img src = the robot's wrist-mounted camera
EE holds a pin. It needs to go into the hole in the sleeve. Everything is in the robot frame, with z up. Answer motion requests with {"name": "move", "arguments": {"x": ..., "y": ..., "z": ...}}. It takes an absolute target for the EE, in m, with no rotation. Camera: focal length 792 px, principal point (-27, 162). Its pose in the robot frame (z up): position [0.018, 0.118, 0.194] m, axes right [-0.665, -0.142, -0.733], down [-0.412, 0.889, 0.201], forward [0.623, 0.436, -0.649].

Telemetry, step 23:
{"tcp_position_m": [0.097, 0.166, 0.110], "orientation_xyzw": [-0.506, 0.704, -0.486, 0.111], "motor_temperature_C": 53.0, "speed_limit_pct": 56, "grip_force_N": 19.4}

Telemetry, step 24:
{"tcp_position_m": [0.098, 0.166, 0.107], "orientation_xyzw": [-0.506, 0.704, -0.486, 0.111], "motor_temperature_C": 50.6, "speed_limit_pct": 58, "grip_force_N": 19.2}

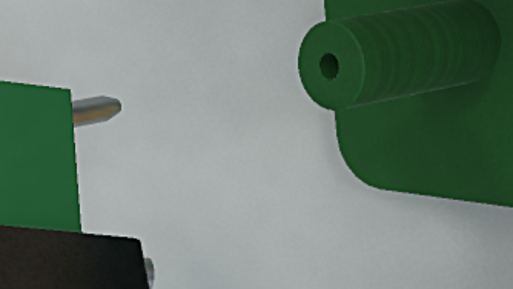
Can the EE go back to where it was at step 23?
{"name": "move", "arguments": {"x": 0.097, "y": 0.166, "z": 0.110}}
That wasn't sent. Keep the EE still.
{"name": "move", "arguments": {"x": 0.098, "y": 0.166, "z": 0.107}}
